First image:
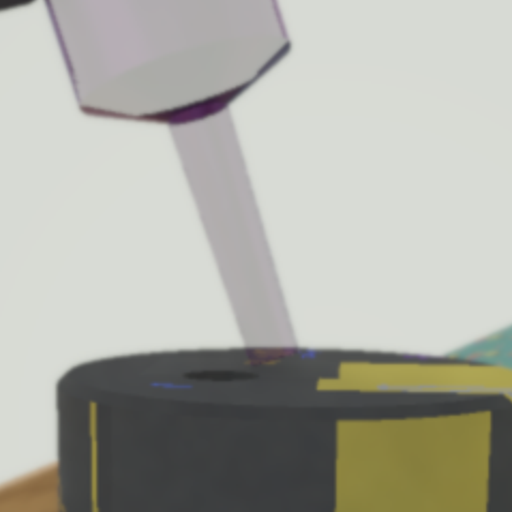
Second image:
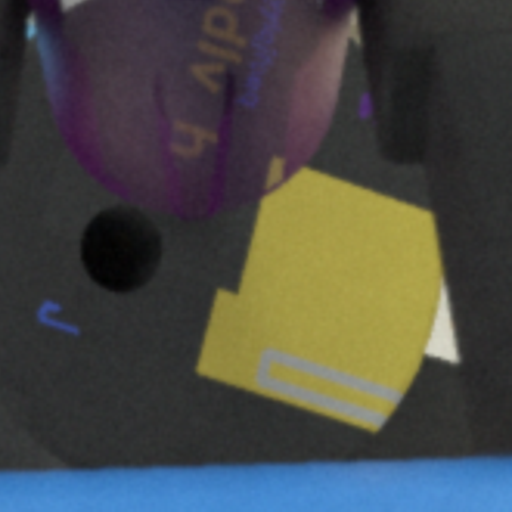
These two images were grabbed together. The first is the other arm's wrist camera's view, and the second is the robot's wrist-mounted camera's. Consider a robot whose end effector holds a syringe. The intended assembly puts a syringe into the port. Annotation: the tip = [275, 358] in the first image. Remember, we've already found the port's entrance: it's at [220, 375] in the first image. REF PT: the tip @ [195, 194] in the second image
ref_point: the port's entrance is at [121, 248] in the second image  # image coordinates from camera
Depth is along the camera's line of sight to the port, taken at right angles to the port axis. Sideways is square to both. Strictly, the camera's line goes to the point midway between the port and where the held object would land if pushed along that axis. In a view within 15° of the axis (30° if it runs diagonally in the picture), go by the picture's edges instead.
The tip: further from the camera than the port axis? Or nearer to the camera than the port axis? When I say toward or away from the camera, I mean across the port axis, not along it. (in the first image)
Further

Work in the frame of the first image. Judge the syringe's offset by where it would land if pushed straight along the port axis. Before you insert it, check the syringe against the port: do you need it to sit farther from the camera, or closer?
Closer

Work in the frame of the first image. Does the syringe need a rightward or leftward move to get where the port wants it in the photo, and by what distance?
Leftward, 5 mm

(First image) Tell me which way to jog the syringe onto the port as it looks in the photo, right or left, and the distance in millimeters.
Left, 5 millimeters

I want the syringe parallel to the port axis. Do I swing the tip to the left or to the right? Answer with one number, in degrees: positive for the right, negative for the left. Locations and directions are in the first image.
-18

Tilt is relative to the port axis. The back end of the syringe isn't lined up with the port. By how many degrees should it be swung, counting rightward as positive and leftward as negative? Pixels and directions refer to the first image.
+18°

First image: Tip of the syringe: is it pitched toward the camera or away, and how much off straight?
Toward, 6°

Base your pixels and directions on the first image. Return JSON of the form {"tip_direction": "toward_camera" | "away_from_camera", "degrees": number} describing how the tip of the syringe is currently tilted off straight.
{"tip_direction": "toward_camera", "degrees": 6}
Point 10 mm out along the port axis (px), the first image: [220, 250]
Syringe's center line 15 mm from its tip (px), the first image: [221, 189]
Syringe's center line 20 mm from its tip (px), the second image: [194, 98]
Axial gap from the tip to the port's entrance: 1 mm
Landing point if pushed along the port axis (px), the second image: [192, 196]
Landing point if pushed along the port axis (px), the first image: [275, 368]

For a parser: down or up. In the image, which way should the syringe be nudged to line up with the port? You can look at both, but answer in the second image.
down

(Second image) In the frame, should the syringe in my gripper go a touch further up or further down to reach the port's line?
down
